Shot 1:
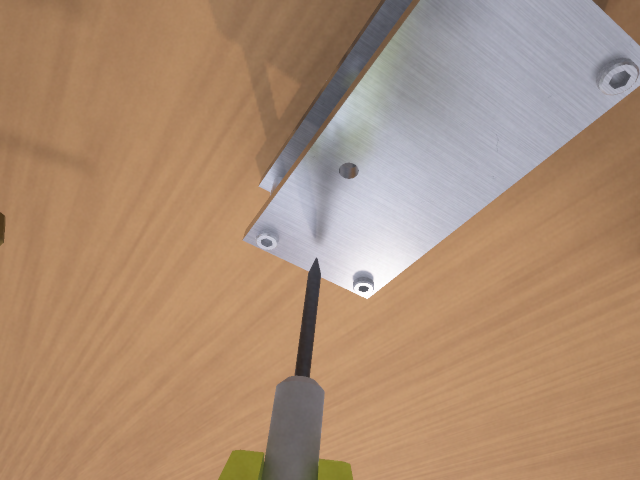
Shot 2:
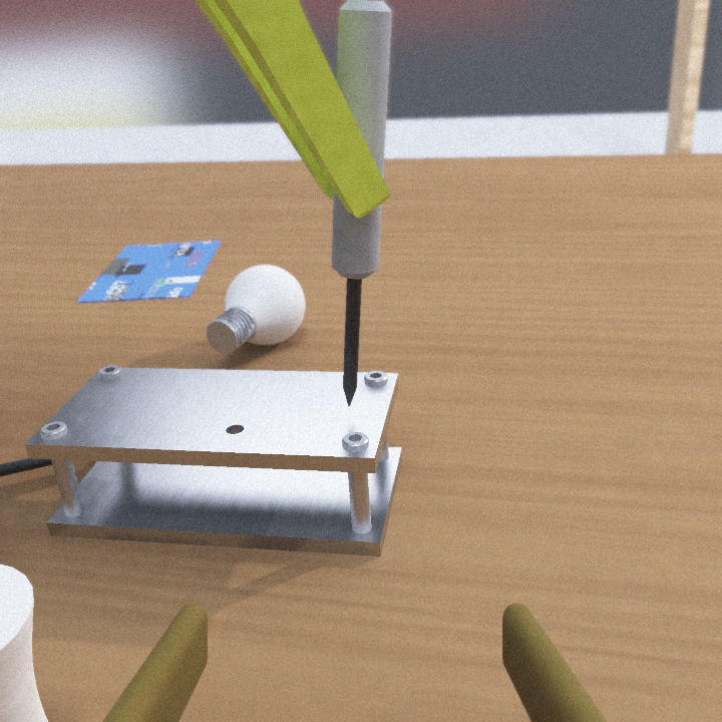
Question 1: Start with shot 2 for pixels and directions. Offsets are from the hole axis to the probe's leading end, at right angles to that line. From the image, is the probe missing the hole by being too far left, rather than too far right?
No

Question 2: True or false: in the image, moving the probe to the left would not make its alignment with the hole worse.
True

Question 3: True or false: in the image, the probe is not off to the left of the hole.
True

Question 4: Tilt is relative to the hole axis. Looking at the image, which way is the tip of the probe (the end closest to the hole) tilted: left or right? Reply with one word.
left
